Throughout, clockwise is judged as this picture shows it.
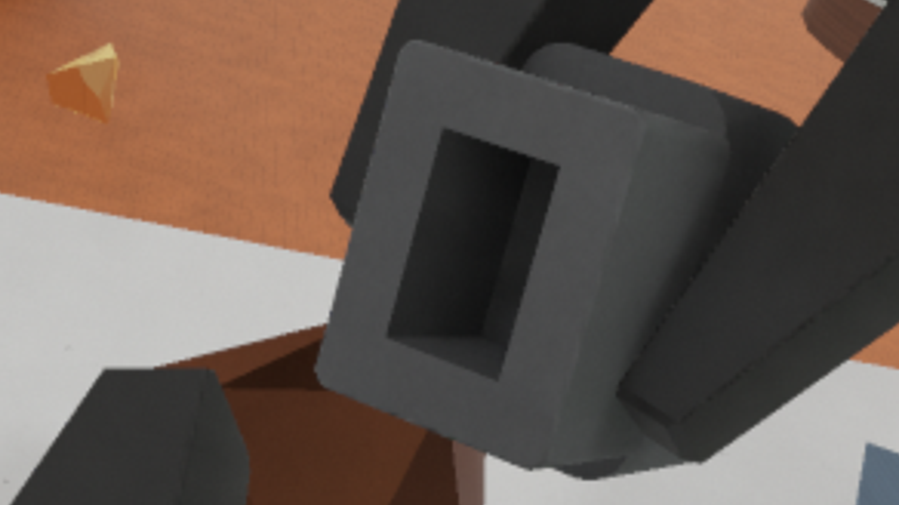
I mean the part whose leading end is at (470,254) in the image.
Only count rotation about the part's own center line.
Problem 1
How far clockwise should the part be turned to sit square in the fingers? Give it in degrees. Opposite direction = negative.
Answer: 12
